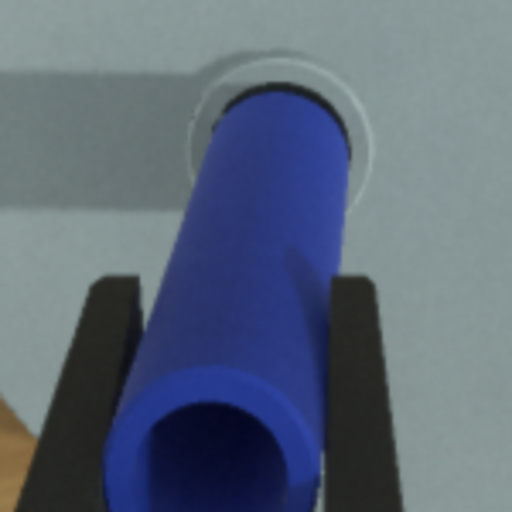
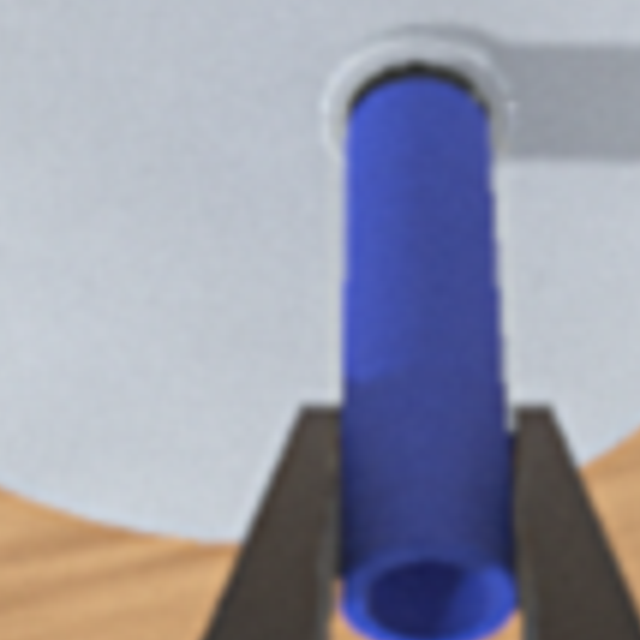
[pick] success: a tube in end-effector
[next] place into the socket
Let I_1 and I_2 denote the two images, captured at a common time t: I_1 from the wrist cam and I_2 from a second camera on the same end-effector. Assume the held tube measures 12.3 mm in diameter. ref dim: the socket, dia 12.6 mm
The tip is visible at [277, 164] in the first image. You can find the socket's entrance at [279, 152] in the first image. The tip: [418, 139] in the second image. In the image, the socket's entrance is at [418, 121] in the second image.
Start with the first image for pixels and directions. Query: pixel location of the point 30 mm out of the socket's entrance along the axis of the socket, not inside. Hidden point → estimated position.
[251, 319]

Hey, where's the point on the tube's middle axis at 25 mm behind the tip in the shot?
[250, 288]

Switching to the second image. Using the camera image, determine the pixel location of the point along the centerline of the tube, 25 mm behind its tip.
[422, 344]

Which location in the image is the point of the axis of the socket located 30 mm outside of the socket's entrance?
[420, 354]

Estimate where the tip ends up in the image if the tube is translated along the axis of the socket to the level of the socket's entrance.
[418, 121]

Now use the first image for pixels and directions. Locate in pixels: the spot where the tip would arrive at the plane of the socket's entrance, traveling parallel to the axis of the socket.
[279, 152]

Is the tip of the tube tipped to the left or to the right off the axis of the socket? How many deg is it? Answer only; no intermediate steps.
right, 1°

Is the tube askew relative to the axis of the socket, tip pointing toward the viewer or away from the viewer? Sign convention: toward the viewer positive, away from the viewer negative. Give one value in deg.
-2

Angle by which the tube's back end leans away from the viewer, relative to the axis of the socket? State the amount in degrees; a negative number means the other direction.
-2
